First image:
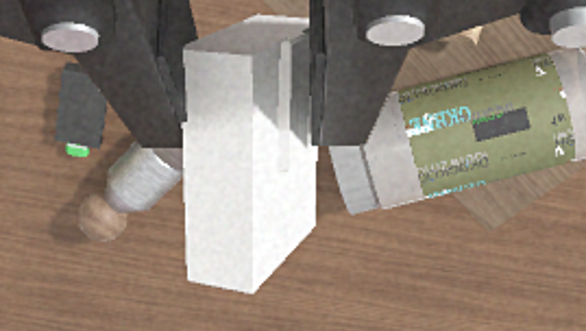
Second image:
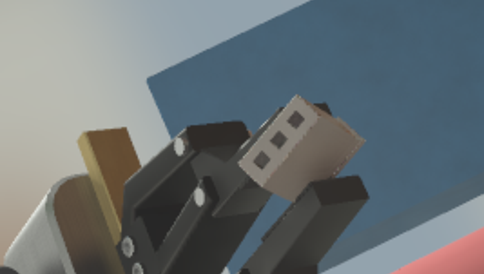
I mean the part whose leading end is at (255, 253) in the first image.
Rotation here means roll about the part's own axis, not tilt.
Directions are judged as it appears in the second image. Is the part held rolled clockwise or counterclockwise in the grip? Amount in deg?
21 degrees counterclockwise

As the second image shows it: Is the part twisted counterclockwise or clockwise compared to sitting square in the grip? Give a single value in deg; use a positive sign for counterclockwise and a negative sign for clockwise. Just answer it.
21

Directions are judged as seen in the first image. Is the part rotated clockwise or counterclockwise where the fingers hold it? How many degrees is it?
21 degrees clockwise
